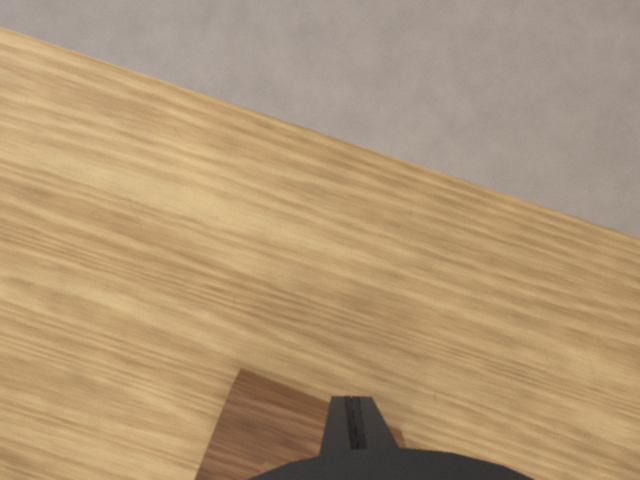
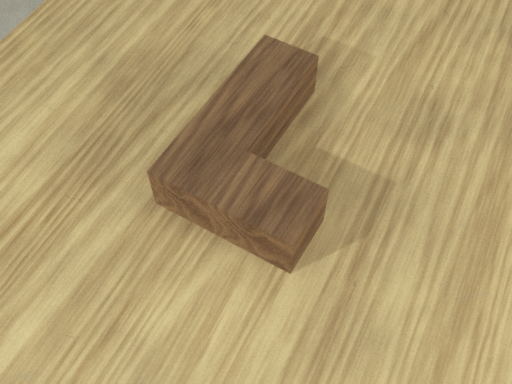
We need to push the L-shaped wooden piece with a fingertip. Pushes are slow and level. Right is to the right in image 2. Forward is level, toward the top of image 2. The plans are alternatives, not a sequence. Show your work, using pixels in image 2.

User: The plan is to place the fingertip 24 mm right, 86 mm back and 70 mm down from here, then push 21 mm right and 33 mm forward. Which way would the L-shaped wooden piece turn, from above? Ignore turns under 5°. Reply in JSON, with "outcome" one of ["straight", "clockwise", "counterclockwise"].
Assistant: Center of mass: [247, 149]
Path: [166, 250] to [222, 181]
The line of the push goes through the center of mass.
That leaves almost no lever to turn it.
Answer: {"outcome": "straight"}

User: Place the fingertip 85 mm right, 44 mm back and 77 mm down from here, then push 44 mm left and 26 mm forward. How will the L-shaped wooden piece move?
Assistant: Center of mass: [247, 149]
Path: [314, 172] to [218, 127]
Looking along the push, its line passes 9 mm right of the center of mass.
Pushing on the right turns it counterclockwise.
Answer: It slides, and turns counterclockwise by about 25° (seen from above).
